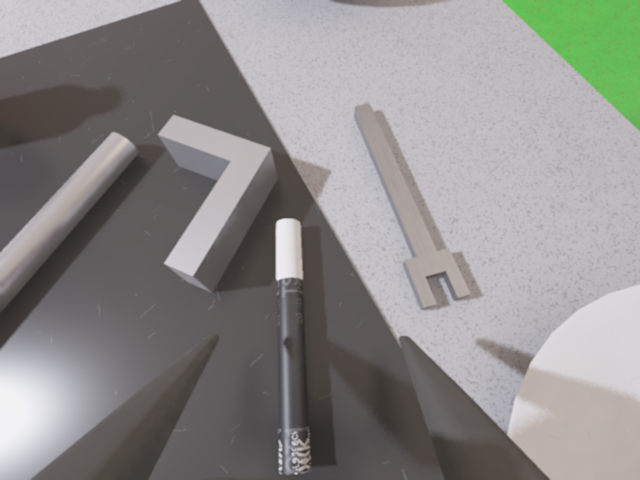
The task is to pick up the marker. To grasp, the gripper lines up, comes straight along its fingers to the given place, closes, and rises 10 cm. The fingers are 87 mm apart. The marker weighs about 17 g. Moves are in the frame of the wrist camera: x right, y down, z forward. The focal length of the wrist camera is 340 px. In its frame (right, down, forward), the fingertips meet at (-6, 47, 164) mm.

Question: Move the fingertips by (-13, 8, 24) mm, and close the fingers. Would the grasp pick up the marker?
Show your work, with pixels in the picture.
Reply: Open fingertips: (209, 340) and (365, 340)
Their height above the table: 18 mm
Way in: clear.
Between the pads: nothing. They close 1 mm short of it.
Answer: No.
